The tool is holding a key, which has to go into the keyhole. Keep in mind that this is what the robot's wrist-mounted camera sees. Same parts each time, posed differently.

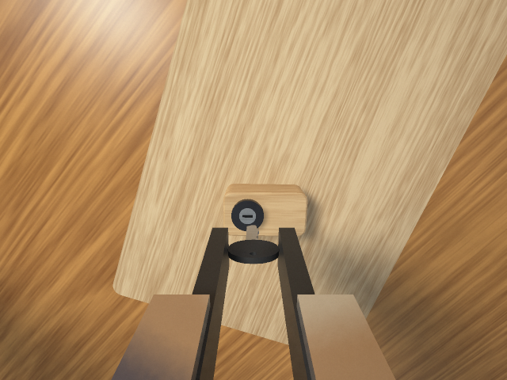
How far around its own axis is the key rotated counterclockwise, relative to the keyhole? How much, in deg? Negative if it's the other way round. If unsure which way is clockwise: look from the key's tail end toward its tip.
1

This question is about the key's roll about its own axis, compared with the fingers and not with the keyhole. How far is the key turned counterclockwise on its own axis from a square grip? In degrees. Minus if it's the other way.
0

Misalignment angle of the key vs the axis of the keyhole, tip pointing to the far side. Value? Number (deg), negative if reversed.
6

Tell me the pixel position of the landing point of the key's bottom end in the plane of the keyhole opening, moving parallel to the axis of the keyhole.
(253, 203)

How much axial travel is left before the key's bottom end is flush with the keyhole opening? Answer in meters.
Can't tell exactly at this size: roughly 0.0390 to 0.0650 m. A closer look would help.

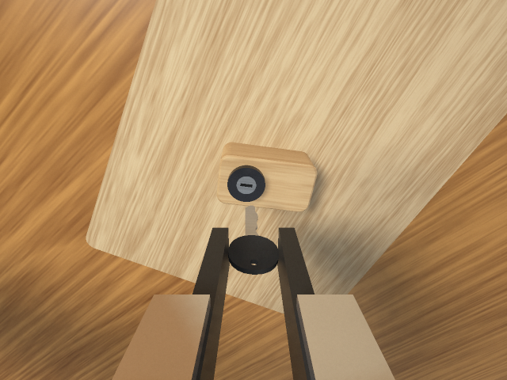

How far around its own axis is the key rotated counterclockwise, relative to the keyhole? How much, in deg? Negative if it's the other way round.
4

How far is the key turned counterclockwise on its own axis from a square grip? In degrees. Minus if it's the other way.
-4

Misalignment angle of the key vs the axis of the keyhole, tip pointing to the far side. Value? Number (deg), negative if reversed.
-3

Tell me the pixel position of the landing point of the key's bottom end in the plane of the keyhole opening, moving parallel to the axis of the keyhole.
(251, 188)

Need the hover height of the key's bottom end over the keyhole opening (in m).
0.0284 m

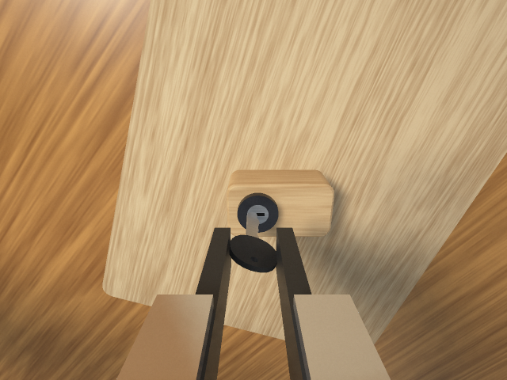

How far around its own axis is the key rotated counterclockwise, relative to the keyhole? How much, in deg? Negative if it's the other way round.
-19

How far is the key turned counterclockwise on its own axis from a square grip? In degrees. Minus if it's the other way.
-19

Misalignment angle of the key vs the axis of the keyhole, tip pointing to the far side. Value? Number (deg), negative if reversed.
0

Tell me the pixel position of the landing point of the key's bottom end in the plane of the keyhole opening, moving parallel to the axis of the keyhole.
(253, 211)

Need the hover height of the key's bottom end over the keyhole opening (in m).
0.0035 m

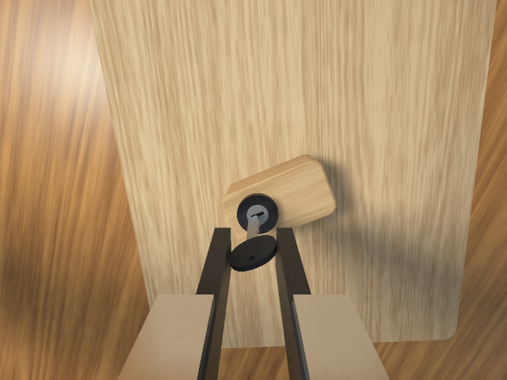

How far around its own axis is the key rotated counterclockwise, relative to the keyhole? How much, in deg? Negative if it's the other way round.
-1

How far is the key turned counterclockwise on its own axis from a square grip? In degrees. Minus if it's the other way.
22

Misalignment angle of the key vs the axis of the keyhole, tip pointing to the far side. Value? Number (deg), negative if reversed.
-4

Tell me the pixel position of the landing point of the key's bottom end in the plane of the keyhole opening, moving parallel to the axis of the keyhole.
(255, 215)

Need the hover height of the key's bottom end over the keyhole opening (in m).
0.0024 m

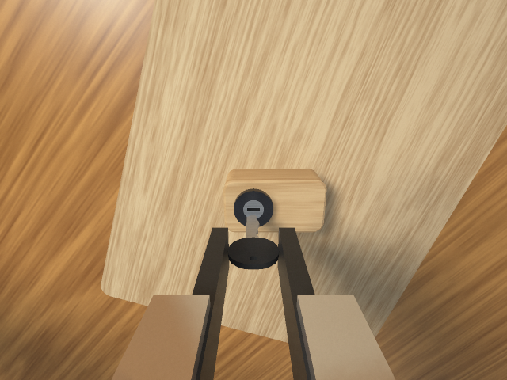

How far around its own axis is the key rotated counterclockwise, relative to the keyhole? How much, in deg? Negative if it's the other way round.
0

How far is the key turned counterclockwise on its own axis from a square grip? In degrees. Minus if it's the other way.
0

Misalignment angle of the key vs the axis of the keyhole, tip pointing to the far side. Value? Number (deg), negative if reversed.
0

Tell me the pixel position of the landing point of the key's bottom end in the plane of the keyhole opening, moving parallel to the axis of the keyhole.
(253, 209)

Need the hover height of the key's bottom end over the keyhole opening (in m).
0.0120 m
